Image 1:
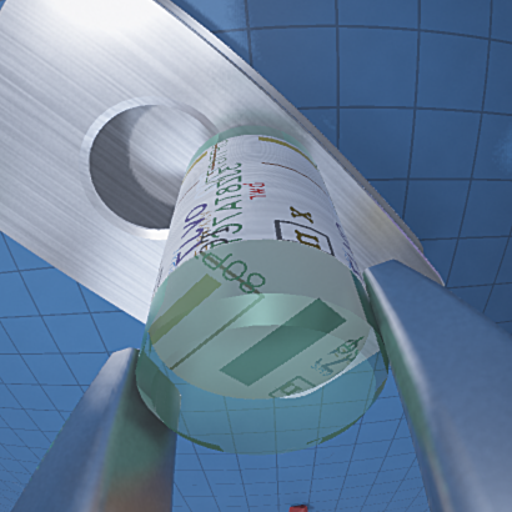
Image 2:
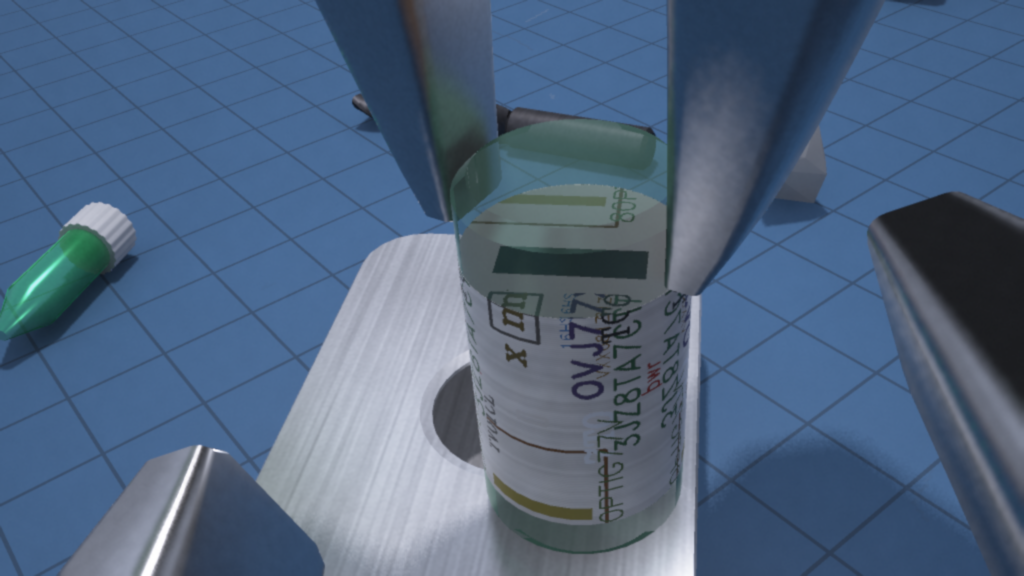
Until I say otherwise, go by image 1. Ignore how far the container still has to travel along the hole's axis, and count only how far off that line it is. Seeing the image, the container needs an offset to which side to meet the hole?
The left
